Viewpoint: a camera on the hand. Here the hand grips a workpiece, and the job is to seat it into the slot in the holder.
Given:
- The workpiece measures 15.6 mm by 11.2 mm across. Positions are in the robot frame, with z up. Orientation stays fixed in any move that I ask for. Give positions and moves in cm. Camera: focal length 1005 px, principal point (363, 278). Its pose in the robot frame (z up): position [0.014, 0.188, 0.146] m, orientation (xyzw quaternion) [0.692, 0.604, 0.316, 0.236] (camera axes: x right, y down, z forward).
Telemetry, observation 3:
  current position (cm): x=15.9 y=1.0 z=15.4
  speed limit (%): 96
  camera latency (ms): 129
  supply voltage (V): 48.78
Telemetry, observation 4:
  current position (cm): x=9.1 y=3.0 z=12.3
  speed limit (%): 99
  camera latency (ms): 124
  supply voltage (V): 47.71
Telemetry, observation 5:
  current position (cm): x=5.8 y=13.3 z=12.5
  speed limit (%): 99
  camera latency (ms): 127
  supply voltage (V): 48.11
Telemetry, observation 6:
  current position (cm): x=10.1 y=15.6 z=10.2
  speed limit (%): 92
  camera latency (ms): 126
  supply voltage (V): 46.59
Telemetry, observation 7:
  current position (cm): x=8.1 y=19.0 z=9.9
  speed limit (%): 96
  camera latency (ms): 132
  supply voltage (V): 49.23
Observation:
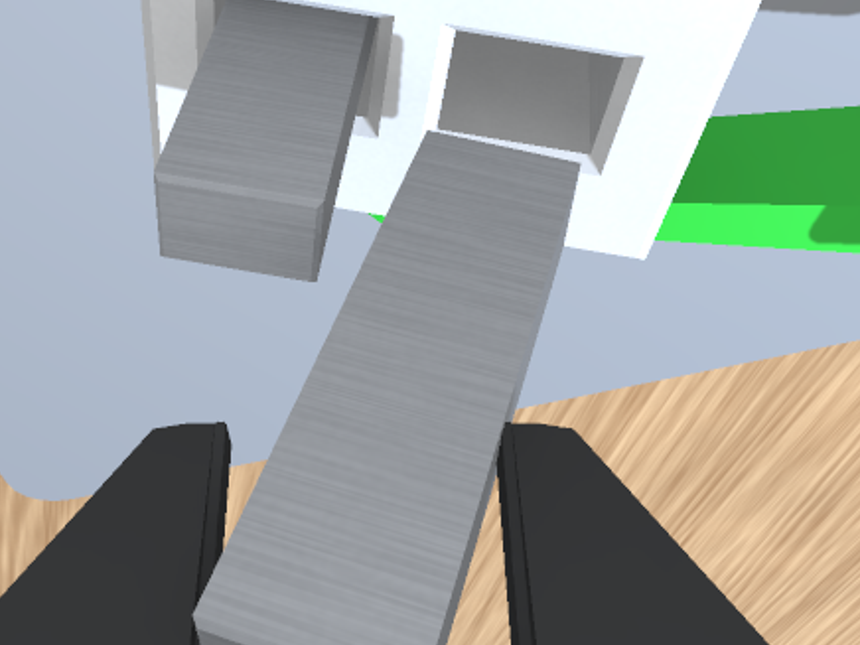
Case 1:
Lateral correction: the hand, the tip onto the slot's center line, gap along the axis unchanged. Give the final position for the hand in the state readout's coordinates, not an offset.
x=8.0 y=19.2 z=10.0
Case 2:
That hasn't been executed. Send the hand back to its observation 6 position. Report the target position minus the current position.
x=2.0 y=-3.4 z=0.3
